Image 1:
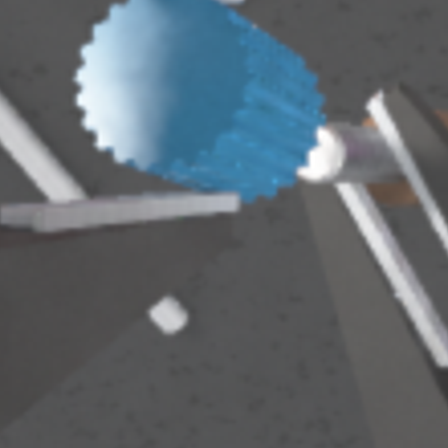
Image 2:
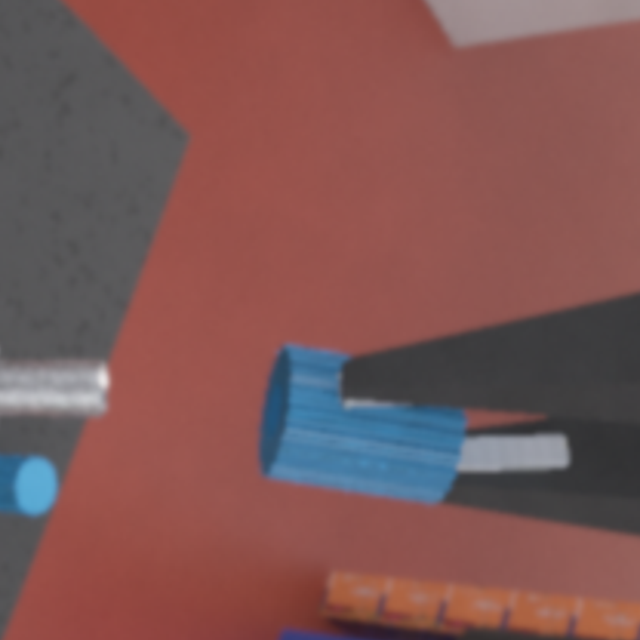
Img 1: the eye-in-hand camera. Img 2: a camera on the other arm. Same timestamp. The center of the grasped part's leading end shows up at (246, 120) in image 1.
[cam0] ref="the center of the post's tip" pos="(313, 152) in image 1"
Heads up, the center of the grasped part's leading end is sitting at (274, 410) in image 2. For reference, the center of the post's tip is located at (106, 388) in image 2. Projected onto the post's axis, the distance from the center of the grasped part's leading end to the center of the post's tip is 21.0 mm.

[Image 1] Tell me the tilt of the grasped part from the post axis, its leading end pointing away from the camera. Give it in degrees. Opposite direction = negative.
4.9
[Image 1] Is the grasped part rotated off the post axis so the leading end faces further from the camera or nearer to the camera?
Further
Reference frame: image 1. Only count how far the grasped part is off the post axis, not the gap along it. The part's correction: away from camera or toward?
Away from the camera.
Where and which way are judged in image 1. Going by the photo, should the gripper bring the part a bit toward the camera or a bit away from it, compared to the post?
A bit away from the camera, 1.1 mm.
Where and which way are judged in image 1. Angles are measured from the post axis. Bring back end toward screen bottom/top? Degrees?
Toward screen bottom, 8.0°
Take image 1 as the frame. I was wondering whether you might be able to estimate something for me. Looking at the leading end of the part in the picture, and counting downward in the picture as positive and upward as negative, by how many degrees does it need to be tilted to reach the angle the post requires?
-8.0°
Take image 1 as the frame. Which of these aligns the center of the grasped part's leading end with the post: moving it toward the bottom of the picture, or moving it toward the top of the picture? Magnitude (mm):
3.0 mm down
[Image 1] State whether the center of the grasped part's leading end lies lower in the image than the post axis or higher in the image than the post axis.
Higher
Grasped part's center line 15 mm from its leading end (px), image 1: (192, 92)
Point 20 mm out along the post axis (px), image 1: (239, 149)
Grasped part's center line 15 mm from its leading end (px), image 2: (387, 429)
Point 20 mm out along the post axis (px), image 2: (268, 391)
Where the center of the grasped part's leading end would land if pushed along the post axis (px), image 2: (106, 408)
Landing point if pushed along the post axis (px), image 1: (324, 126)
